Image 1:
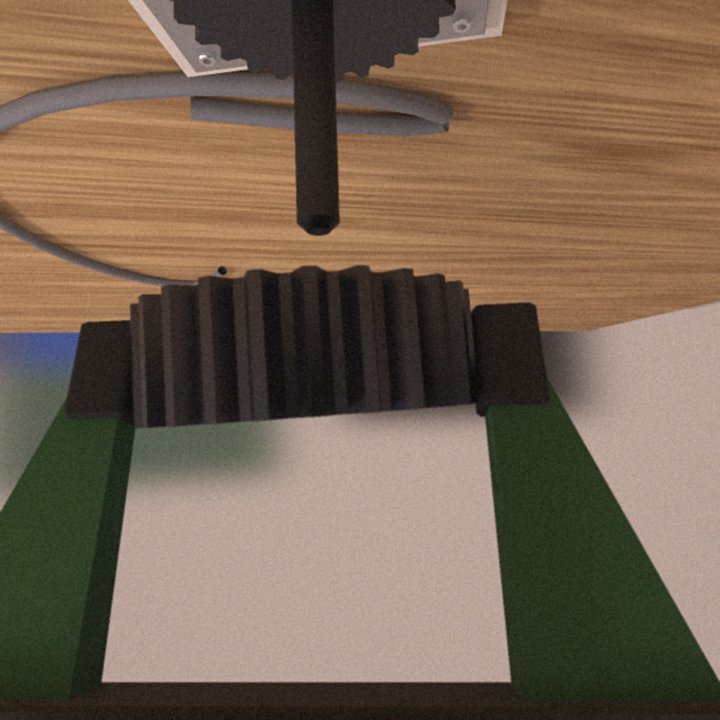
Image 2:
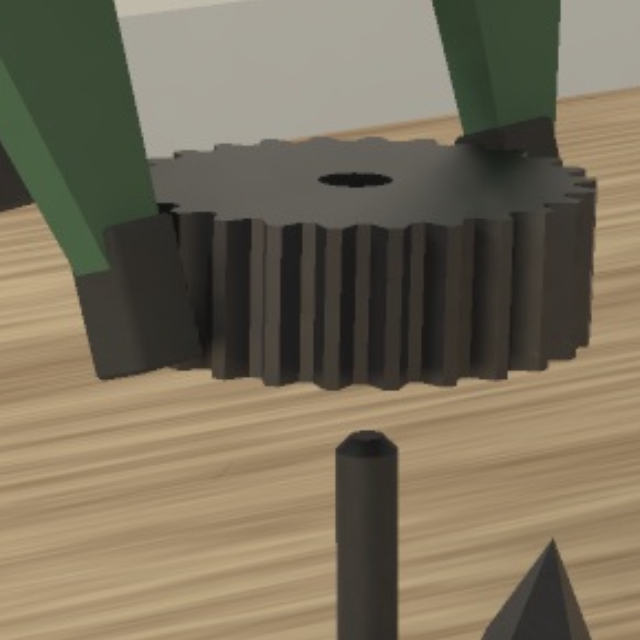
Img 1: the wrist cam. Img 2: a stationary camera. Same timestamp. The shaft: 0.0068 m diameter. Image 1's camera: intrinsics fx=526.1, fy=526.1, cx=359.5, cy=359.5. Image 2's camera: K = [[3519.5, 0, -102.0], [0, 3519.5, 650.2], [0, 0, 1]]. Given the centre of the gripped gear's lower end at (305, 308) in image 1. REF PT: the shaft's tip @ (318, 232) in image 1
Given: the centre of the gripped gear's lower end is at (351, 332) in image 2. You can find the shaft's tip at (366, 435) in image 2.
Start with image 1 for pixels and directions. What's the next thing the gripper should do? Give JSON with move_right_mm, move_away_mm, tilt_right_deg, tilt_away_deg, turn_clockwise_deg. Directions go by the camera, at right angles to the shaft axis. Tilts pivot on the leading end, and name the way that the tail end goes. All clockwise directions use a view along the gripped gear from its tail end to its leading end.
{"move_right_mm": 2.4, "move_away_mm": -0.5, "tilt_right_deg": -2, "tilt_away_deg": 0, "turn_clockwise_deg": 0}
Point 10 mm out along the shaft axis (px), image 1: (320, 295)
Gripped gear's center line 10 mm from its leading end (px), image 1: (309, 373)
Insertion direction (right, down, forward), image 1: [-0.03, -1.00, 0.08]
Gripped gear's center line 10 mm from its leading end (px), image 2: (354, 239)
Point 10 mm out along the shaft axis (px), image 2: (366, 345)
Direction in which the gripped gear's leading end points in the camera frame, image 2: [0.02, 0.95, 0.32]
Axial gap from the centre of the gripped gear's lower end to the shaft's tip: 12.0 mm
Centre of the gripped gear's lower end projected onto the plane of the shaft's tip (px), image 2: (352, 440)
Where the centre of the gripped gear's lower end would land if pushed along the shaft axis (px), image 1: (303, 233)
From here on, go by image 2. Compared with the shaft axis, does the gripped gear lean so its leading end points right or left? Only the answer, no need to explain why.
Left
